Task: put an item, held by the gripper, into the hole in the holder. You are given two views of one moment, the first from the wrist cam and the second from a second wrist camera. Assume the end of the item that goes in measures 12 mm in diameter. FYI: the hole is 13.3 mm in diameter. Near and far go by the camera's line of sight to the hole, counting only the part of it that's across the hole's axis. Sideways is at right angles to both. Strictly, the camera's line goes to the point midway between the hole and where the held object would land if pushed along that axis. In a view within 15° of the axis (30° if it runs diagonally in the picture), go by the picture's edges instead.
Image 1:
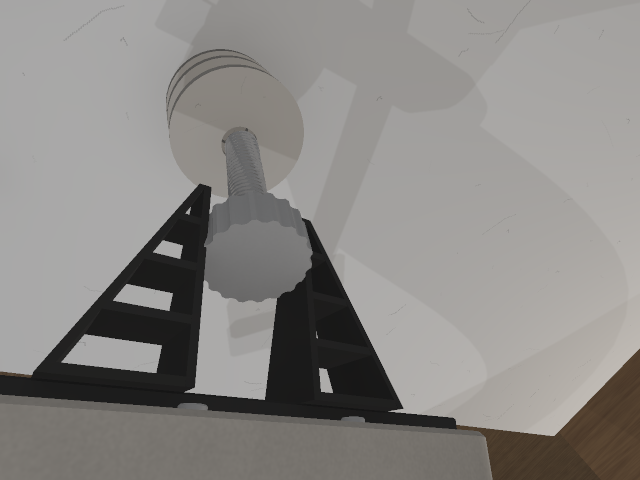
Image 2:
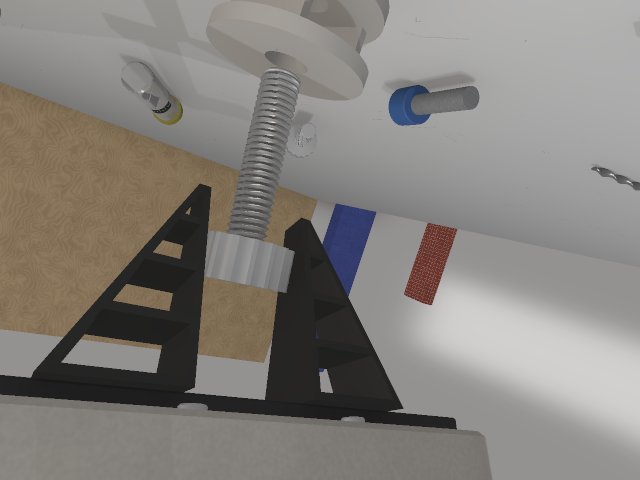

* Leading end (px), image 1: (241, 145)
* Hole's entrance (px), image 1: (239, 144)
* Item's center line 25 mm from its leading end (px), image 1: (246, 183)
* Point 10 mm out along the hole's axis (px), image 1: (244, 153)
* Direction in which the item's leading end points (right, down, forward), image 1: [-0.20, -0.65, 0.74]
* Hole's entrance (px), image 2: (286, 62)
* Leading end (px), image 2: (281, 77)
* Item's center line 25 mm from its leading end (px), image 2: (263, 157)
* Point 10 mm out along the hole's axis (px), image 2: (275, 95)
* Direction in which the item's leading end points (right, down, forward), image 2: [0.20, -0.97, 0.14]
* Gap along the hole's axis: 4 mm
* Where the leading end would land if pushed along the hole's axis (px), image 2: (286, 64)
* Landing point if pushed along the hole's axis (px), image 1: (239, 141)
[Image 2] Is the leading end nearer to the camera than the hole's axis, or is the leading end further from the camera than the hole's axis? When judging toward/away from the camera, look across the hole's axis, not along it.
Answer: Further
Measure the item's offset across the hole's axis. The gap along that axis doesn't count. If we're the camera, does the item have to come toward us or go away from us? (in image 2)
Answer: toward us
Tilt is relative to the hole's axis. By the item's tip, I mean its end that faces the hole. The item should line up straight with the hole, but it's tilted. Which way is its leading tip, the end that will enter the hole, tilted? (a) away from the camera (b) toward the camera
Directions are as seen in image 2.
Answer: a
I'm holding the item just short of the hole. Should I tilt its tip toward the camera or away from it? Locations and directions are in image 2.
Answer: Toward the camera.
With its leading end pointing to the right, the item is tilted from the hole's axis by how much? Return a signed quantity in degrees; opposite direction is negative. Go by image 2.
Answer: -5
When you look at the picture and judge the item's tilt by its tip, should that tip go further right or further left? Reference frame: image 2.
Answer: The tip should go further right.
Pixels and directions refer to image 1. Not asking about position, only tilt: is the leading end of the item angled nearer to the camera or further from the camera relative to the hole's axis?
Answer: Nearer
